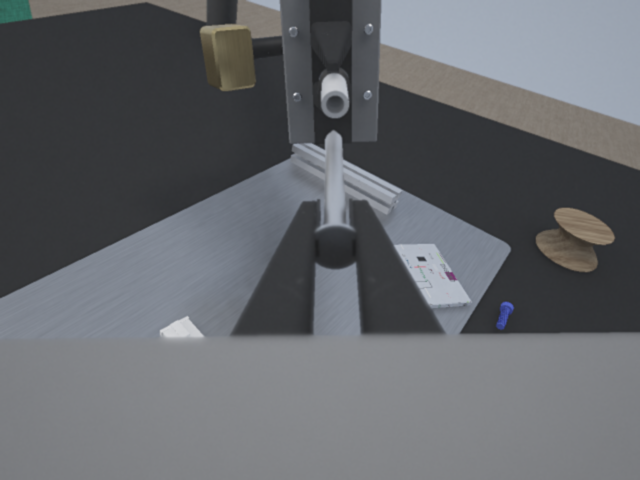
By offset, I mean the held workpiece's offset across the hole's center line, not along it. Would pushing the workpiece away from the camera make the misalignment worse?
Yes
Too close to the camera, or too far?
Too far.
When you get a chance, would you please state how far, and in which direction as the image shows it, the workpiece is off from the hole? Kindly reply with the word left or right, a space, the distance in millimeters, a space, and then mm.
left 1.2 mm
